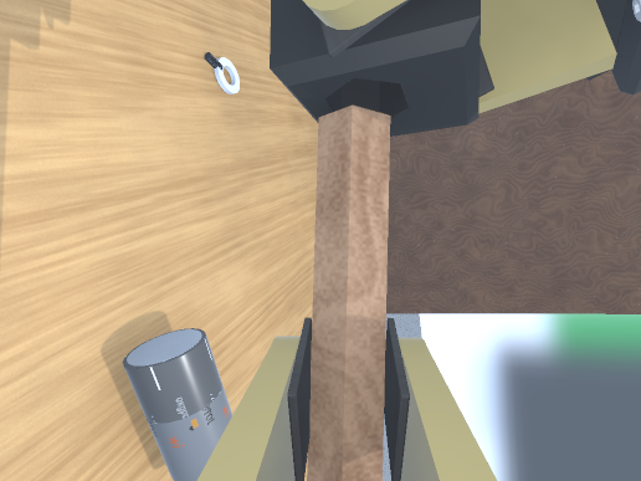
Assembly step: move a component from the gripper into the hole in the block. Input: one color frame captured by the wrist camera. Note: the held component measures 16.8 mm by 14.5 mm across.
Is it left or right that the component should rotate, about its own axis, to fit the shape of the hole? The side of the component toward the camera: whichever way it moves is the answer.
Left

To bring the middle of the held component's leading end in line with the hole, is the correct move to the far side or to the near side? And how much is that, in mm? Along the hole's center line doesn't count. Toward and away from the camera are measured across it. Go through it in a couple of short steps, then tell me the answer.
Leading end at x=356, y=125, hole at x=368, y=104
Gap along the axis ≈ 2.3 mm
Pushed straight in, it lands at x=356, y=114
Its miss has a component of 10.3 px to the far side
Scale that way ≈ 2.62 px/mm
Offset = 10.3 / 2.62 = 3.9 mm
So: 3.9 mm to the near side

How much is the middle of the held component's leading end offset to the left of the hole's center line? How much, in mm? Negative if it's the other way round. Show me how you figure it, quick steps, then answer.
Leading end at x=356, y=125, hole at x=368, y=104
Gap along the axis ≈ 2.3 mm
Pushed straight in, it lands at x=356, y=114
Its miss has a component of 12.0 px left
Scale that way ≈ 4.81 px/mm
Offset = 12.0 / 4.81 = 2.5 mm
So: 2.5

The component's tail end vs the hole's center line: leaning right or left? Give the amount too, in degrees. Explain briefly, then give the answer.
Leading end at x=356, y=125
50 mm back along its center line: x=349, y=362
If it were straight, that would be at x=354, y=362
The difference has a component of 4.5 px left
At about 4.85 px/mm, that's 4.5 / 4.85 = 0.9 mm
Its tail end leans asin(0.9 / 50) = 1° that way, so its leading end points right
So: 1 degree left

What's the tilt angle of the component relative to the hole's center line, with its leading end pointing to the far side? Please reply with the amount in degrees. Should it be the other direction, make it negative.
0

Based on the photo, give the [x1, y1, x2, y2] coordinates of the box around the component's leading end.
[319, 104, 390, 141]

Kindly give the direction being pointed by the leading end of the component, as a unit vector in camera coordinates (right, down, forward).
[0.03, -1.00, 0.05]

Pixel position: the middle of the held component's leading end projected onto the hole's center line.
x=368, y=115
